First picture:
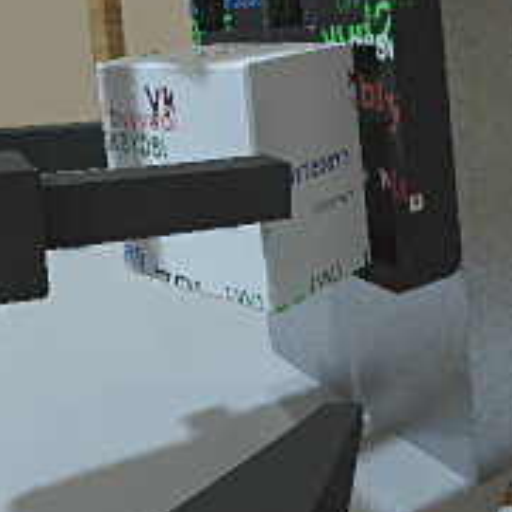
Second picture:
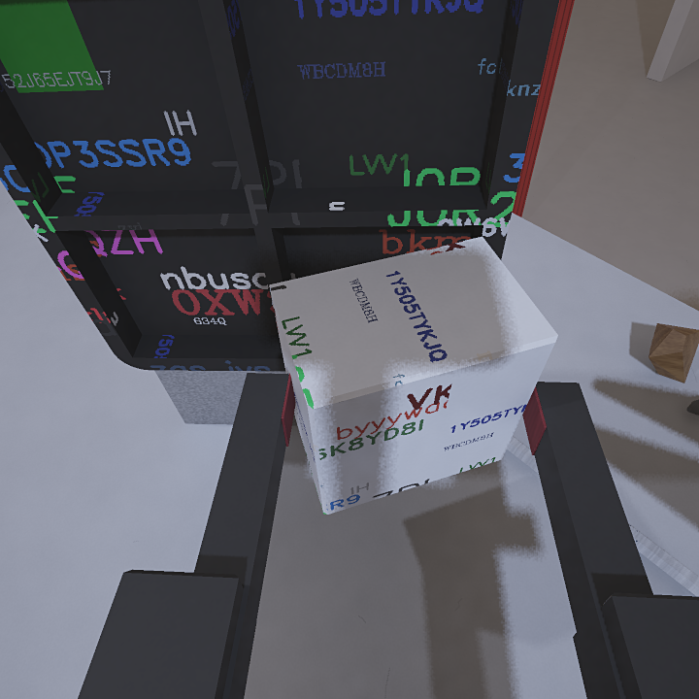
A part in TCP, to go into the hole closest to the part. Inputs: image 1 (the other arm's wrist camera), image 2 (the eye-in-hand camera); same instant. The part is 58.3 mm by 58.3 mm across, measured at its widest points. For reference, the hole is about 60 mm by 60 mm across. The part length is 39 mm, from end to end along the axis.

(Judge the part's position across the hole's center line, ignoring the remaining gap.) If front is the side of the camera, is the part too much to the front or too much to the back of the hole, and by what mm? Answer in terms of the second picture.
Too much to the front, 3.2 mm.

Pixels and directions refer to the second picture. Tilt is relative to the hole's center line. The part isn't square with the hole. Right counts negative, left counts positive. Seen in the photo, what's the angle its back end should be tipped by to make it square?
21°

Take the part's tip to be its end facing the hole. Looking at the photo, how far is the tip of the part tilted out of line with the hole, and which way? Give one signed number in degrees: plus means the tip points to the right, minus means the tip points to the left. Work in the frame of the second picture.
-21°

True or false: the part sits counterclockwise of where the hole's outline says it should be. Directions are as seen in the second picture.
False.
